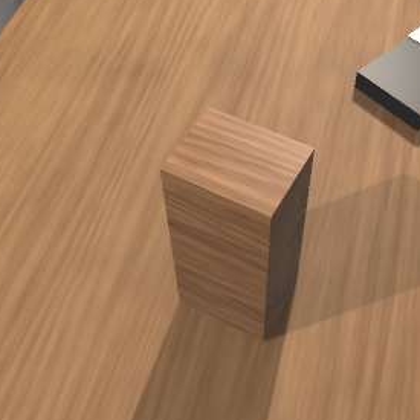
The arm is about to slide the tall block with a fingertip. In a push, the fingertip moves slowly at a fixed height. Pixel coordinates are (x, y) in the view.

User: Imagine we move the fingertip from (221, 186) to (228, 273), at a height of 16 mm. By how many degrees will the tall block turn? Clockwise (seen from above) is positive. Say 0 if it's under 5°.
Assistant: -19
